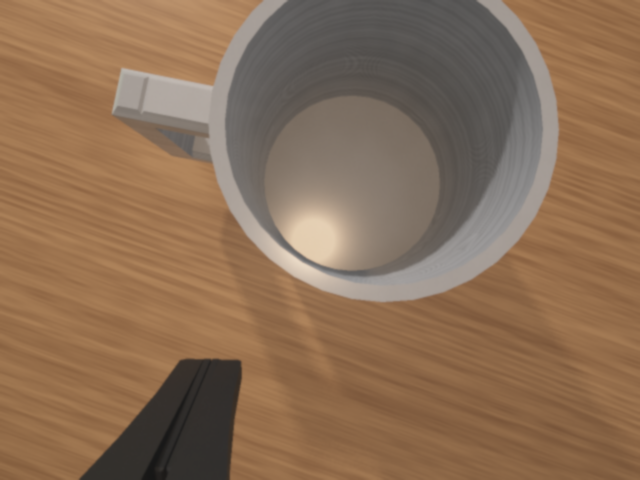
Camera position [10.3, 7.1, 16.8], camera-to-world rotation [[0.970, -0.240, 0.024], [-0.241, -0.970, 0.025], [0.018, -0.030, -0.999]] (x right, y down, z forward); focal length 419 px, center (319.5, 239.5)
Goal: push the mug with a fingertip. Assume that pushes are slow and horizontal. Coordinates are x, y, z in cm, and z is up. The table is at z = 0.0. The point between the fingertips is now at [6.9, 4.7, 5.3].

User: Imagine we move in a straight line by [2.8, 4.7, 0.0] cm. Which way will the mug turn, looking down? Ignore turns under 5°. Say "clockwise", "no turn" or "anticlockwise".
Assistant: clockwise
